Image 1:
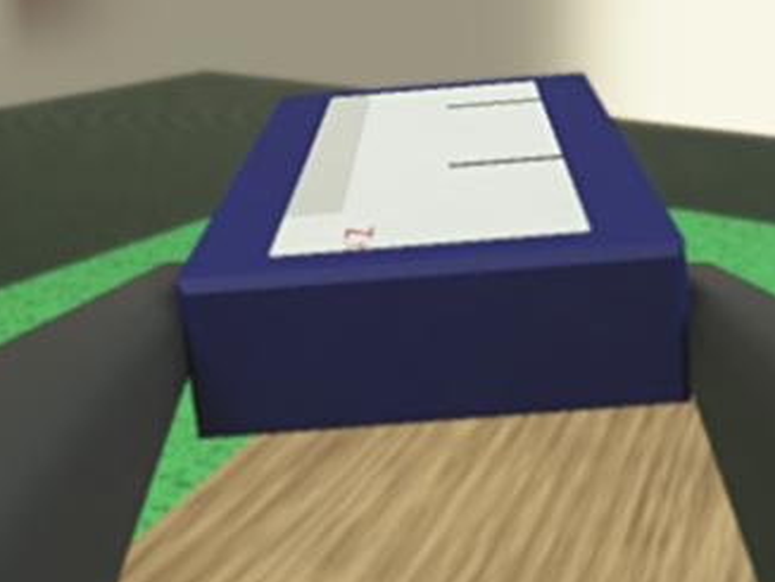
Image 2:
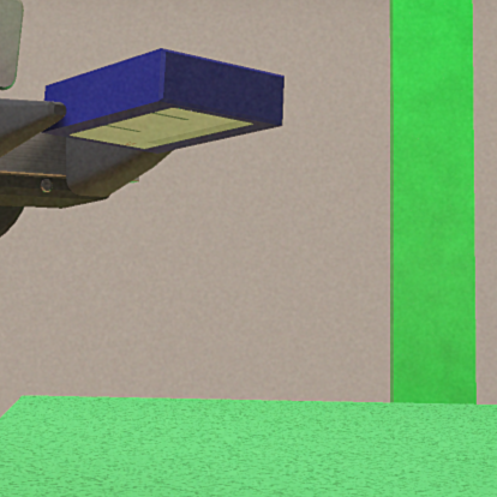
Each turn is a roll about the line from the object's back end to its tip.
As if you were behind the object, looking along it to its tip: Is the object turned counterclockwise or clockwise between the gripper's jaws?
Counterclockwise

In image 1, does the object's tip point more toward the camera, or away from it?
Away

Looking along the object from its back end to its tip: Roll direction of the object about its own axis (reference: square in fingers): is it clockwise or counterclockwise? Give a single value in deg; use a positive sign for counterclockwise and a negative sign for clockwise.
+5

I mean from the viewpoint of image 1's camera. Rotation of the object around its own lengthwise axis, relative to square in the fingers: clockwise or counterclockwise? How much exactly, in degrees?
5° counterclockwise
